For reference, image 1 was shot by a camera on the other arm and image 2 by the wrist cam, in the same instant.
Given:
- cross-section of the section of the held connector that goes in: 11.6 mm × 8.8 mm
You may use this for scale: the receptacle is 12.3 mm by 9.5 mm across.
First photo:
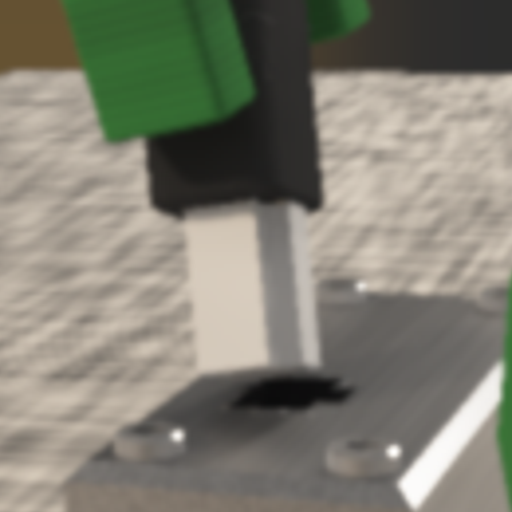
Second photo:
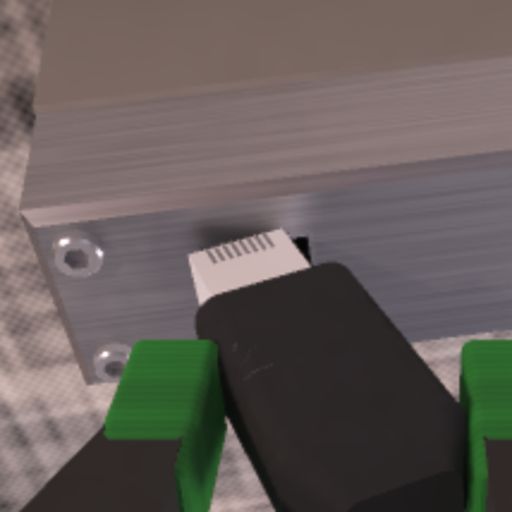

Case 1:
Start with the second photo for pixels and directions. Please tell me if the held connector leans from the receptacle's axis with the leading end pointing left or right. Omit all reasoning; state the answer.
left
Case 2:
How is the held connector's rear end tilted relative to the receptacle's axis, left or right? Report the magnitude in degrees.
15° right
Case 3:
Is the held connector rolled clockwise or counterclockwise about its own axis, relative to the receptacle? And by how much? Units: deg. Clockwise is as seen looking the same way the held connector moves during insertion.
1° clockwise
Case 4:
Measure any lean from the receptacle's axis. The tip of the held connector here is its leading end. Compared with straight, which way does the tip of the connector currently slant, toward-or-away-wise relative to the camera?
Away from the camera
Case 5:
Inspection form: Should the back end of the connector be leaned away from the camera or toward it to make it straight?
The back end should be leaned 12° away from the camera.
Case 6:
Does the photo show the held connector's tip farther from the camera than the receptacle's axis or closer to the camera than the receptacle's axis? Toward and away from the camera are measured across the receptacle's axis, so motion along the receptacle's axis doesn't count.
closer
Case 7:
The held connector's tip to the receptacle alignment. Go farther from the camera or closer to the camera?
farther
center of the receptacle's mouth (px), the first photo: (287, 392)
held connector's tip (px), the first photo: (254, 374)
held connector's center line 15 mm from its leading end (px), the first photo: (239, 211)
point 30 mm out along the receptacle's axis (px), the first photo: (283, 64)
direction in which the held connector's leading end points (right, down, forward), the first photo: [0.09, 0.99, -0.09]
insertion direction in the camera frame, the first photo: [0.02, 0.97, 0.24]
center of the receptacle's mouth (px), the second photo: (261, 265)
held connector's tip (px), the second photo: (239, 264)
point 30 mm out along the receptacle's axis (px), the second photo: (273, 450)
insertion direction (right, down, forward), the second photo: [-0.12, -0.72, 0.68]
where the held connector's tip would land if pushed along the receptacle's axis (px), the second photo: (239, 253)
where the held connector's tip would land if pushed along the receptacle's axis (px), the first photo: (255, 397)
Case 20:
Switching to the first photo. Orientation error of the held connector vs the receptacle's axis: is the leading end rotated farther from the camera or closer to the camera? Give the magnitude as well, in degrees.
19° closer
